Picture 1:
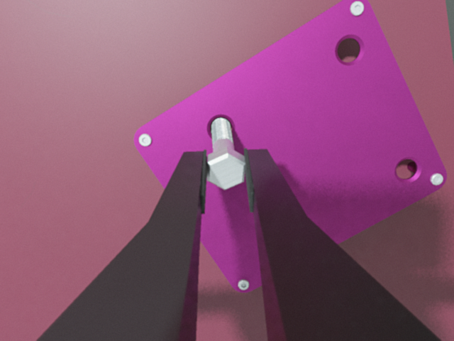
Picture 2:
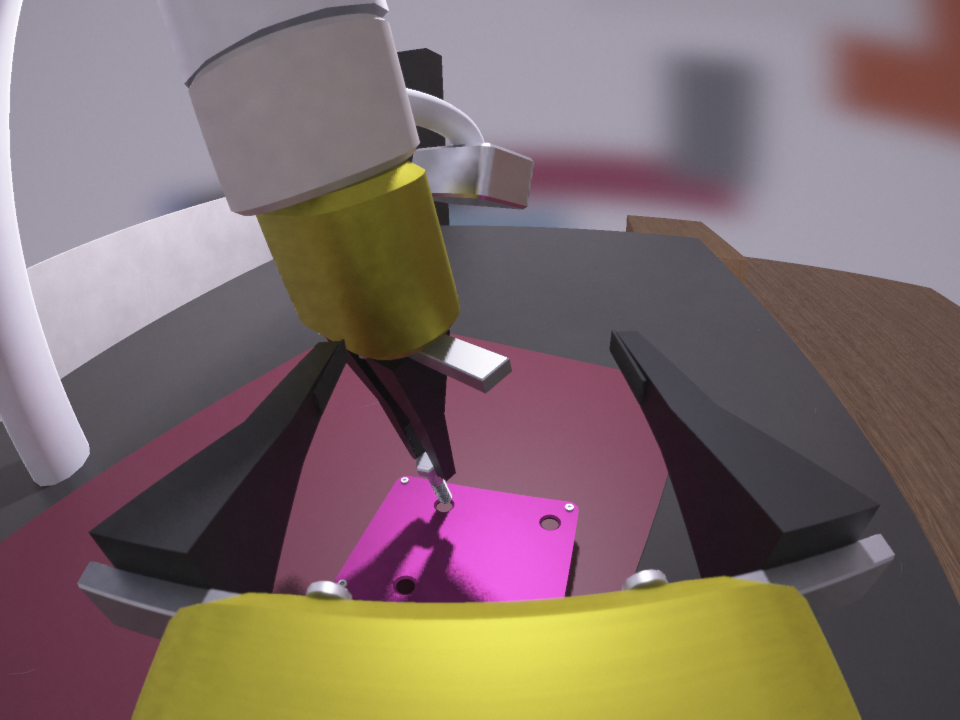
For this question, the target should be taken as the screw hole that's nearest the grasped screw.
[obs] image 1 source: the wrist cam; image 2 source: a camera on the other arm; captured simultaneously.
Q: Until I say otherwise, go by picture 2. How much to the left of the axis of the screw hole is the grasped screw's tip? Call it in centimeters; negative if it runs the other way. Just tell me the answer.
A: -0.1
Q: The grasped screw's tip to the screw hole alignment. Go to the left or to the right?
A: left
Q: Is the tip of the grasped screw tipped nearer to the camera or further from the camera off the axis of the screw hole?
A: further
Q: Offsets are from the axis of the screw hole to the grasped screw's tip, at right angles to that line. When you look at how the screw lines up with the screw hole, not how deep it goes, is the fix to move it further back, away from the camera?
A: No
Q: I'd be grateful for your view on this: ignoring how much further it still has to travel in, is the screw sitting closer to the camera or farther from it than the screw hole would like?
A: farther
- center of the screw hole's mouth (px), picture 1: (221,128)
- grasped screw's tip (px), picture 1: (220,126)
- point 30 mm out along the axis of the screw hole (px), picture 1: (222,142)
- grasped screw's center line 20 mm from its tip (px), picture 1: (223,149)
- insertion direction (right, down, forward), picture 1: [-0.03, -0.27, 0.96]
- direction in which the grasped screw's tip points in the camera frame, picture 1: [-0.06, -0.53, 0.85]
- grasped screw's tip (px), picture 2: (445,498)
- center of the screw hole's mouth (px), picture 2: (444,504)
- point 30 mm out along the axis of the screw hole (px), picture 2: (439,465)
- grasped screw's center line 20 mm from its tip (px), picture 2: (435,478)
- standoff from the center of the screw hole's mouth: 0.4 cm
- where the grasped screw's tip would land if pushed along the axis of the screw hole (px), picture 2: (446,503)
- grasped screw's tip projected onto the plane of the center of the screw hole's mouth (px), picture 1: (220,124)
